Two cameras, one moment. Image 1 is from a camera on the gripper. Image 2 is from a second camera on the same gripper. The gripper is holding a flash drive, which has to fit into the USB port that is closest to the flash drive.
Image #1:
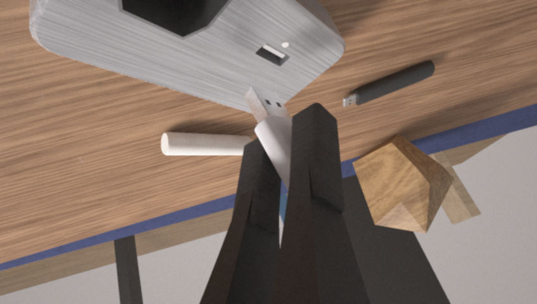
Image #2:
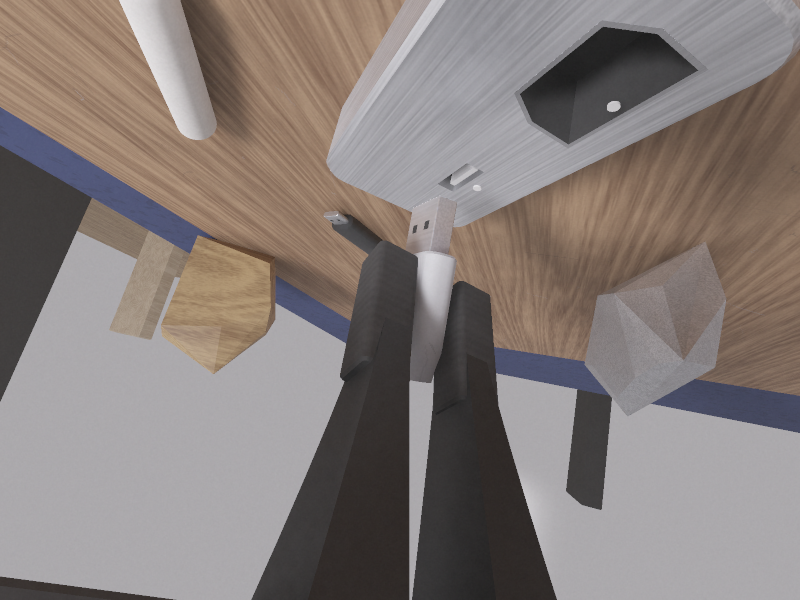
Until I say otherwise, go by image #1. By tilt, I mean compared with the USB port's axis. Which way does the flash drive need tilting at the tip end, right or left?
Right
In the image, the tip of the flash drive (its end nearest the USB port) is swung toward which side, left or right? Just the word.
left
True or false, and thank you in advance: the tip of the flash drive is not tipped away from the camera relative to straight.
True
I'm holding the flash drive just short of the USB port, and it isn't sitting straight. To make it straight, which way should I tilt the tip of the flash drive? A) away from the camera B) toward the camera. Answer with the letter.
A
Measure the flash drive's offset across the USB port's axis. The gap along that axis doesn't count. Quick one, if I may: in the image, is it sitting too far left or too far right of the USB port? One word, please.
left
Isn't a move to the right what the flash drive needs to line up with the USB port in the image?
Yes
